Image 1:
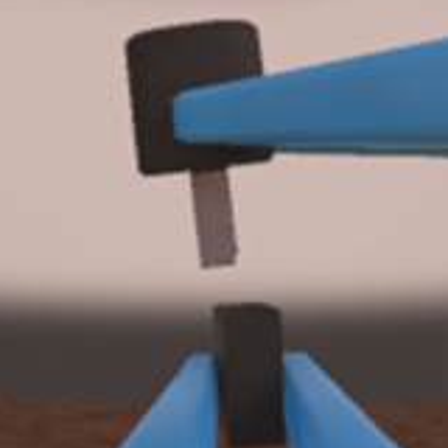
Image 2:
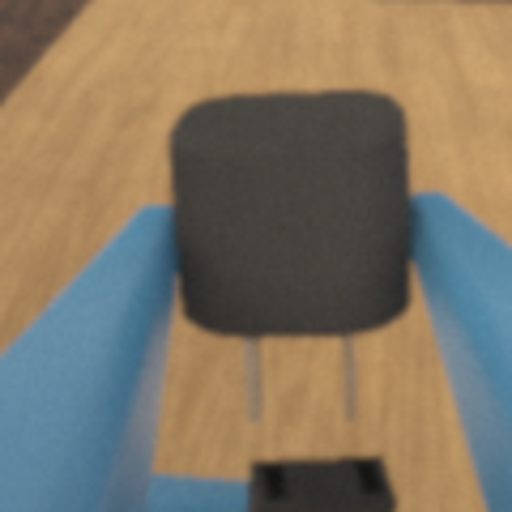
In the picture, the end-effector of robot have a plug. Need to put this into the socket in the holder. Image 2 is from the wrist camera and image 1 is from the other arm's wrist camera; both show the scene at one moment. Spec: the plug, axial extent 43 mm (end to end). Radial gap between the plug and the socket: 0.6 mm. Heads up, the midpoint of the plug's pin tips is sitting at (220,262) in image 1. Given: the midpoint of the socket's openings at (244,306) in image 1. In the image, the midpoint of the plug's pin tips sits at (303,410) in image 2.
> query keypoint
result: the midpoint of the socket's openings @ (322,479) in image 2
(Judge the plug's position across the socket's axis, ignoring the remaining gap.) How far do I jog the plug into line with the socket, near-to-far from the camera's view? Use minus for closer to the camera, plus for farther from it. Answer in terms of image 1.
+3.2 mm
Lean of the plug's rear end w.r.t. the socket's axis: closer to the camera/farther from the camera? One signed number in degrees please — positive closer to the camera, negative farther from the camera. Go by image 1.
6
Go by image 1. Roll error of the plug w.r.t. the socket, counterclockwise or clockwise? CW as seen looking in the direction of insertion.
Clockwise
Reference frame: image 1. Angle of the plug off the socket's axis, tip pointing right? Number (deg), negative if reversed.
4
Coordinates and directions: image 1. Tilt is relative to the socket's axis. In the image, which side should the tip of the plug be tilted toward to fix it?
Left
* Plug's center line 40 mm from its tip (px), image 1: (195,54)
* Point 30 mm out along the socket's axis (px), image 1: (236,154)
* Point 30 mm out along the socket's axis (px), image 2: (341,298)
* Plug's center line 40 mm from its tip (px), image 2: (289,138)
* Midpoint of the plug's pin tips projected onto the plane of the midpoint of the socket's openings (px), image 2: (298,460)
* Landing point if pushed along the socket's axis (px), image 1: (223,309)
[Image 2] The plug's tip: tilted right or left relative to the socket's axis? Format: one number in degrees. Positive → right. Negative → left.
7
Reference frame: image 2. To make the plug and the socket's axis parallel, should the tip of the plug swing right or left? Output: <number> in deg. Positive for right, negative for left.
-7
